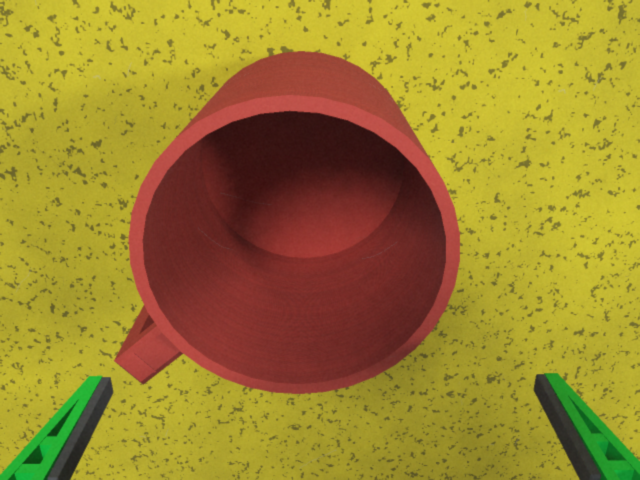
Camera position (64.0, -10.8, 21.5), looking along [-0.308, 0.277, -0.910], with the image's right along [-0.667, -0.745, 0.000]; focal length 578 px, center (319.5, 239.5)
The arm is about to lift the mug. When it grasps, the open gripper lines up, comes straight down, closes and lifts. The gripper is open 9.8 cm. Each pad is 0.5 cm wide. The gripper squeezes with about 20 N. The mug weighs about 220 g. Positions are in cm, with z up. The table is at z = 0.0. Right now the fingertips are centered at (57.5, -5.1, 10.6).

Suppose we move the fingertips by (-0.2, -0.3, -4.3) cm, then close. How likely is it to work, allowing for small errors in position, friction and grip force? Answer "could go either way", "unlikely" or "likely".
could go either way

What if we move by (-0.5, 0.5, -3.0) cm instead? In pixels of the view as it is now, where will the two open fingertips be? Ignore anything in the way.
(149, 335) and (493, 333)

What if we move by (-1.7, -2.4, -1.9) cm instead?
(247, 326) and (624, 324)

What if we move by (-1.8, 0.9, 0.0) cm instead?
(147, 447) and (544, 445)

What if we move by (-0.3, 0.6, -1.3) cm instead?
(125, 372) and (506, 370)

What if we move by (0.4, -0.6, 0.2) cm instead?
(113, 365) and (550, 363)

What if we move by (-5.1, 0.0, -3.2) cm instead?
(275, 416) and (590, 414)
